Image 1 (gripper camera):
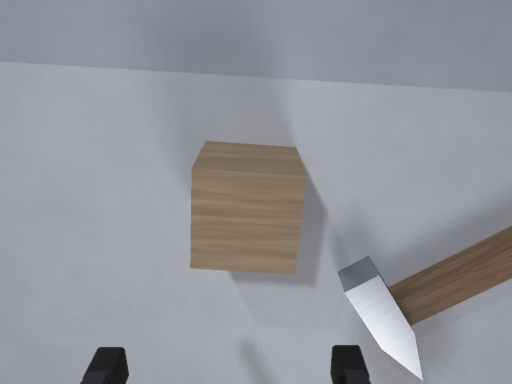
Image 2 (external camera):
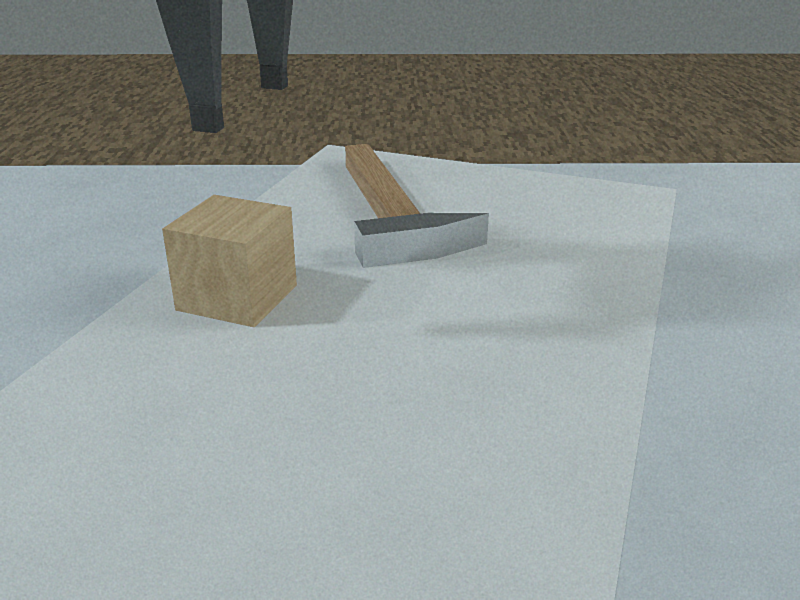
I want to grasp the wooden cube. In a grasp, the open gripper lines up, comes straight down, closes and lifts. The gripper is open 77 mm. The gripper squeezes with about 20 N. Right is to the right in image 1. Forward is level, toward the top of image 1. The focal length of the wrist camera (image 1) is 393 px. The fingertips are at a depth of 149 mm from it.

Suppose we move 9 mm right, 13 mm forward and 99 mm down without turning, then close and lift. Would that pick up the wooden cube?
Yes
